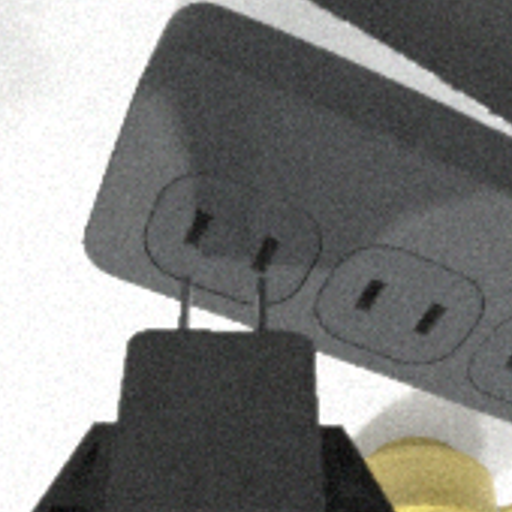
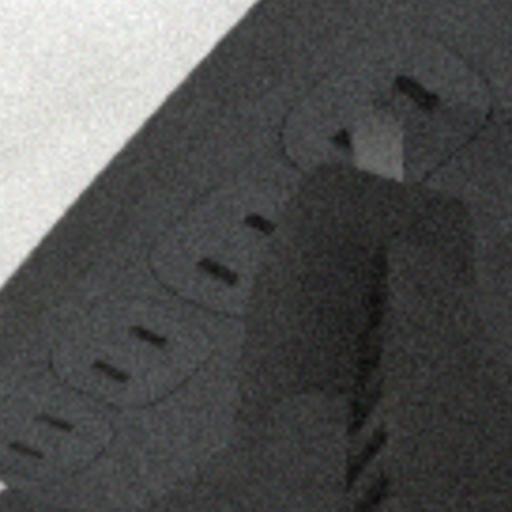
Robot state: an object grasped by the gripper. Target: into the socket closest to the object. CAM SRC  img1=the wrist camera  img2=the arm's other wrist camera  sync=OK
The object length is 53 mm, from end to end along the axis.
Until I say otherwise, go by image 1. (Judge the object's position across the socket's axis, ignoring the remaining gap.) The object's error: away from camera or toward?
Away from the camera.
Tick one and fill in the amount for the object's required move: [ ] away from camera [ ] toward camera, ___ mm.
Toward camera, 4.5 mm
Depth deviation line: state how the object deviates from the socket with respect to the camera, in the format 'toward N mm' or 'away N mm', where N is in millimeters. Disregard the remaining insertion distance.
away 4.5 mm
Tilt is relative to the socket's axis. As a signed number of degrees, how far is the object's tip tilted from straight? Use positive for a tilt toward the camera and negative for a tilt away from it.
+3°
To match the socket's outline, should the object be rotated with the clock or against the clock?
with
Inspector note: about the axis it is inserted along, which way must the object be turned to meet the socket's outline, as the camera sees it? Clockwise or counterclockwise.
clockwise
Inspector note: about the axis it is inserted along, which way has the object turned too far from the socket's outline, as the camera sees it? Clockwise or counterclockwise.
counterclockwise
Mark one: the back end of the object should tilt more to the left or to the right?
left
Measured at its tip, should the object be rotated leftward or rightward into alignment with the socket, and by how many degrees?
Rightward, 5°
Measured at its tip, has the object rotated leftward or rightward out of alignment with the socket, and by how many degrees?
Leftward, 5°
